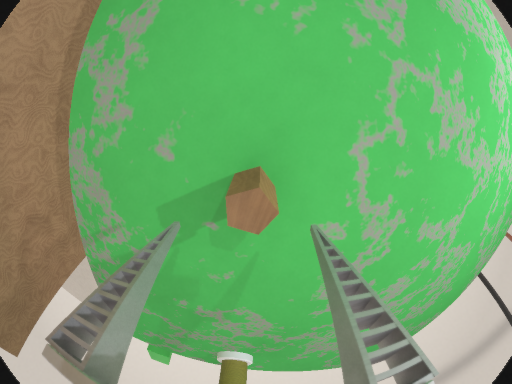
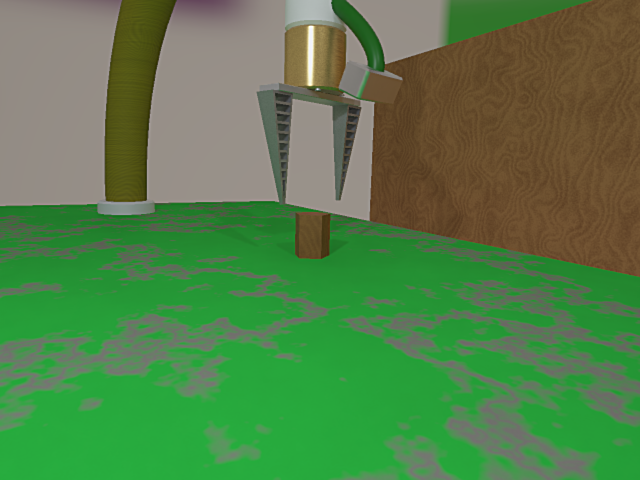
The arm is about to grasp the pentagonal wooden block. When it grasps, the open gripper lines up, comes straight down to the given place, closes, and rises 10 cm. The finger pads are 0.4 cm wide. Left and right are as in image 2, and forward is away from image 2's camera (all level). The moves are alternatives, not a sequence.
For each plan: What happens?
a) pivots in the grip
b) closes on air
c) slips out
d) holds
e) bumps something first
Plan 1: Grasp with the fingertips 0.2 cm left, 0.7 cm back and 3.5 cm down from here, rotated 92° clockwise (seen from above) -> d
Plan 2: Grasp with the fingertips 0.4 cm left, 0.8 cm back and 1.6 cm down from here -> d
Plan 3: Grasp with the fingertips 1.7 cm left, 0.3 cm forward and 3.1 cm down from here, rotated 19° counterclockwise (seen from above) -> c
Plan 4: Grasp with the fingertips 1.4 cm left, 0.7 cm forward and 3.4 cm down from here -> c
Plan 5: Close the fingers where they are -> b
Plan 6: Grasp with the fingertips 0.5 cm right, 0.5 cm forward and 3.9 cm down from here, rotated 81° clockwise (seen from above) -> d
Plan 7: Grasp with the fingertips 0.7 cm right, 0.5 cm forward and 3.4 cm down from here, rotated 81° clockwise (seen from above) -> d
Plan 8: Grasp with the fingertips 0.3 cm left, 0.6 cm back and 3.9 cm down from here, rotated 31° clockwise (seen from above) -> d
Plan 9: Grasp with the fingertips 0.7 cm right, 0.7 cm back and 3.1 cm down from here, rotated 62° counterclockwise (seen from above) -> d
